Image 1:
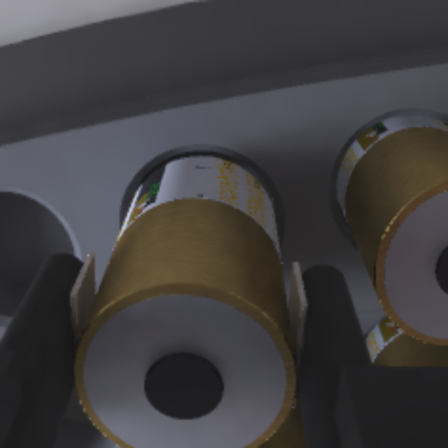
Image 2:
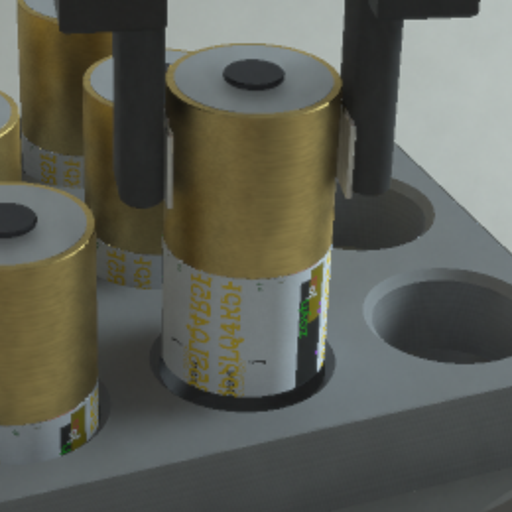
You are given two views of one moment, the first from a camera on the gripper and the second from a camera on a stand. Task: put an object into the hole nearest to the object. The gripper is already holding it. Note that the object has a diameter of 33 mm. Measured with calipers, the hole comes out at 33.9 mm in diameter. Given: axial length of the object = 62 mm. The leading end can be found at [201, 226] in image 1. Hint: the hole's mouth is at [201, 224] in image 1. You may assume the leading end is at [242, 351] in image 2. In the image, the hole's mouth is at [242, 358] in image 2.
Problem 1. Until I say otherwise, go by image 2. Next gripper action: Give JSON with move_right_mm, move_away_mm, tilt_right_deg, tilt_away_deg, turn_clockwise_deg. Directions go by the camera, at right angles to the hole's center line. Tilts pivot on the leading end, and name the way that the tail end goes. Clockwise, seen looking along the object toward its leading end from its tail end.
{"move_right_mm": 0.0, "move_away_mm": 0.4, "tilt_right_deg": 0, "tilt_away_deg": 0, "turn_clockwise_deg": 0}
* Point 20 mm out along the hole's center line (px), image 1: [198, 262]
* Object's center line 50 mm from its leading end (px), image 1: [188, 344]
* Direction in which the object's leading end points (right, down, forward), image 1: [0.00, -0.42, 0.91]
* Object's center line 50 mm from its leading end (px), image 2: [251, 131]
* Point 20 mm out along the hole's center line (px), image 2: [245, 274]
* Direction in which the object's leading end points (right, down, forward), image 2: [-0.03, 0.86, 0.51]
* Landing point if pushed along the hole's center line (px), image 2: [242, 359]
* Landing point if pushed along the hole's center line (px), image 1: [202, 223]
